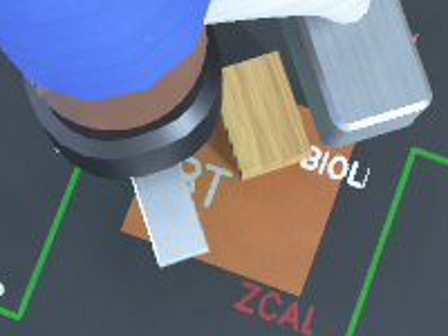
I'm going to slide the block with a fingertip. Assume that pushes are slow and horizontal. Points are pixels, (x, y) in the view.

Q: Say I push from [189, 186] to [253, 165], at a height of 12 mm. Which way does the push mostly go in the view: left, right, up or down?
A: right

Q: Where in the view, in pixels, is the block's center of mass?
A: [259, 116]

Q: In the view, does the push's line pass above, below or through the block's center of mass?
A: Below it

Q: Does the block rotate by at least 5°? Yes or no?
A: Yes
